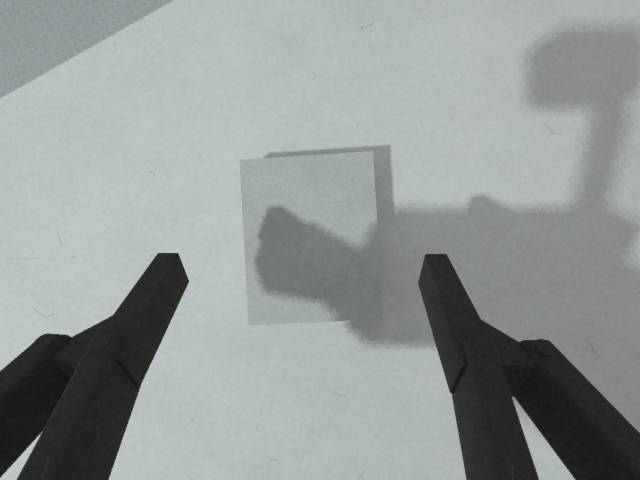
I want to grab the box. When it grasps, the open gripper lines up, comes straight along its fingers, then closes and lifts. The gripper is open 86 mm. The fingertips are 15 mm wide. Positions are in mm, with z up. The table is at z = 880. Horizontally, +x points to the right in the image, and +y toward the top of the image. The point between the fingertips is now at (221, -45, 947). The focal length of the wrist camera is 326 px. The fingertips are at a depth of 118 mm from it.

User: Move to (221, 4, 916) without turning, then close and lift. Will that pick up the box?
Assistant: No

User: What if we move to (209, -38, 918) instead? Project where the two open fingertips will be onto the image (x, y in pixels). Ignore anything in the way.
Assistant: (185, 249) and (375, 250)

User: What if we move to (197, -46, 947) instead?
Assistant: (119, 271) and (353, 273)

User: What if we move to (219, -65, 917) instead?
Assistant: (206, 308) and (396, 310)

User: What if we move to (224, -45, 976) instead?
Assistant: (147, 275) and (462, 277)

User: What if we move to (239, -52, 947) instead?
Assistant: (231, 289) and (471, 291)

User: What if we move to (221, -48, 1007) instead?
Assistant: (37, 311) and (518, 316)

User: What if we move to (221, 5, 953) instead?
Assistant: (177, 127) and (425, 125)
